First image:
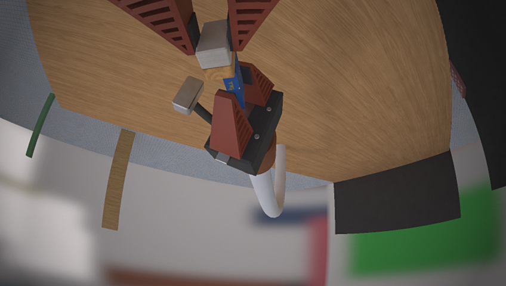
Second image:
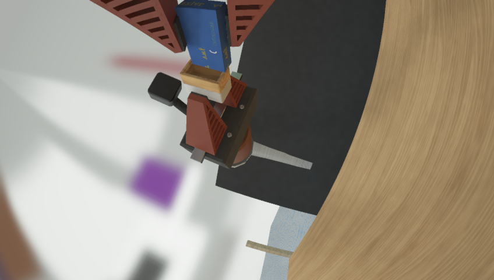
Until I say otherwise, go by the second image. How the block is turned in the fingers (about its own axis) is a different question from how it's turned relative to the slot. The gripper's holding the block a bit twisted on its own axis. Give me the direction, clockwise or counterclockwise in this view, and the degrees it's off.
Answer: Clockwise, 26°

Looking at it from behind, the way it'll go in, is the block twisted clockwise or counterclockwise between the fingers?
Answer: clockwise

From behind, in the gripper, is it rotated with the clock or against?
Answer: with

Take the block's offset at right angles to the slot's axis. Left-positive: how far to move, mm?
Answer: 6.7 mm

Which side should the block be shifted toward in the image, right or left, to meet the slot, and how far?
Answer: Left, 6.7 mm
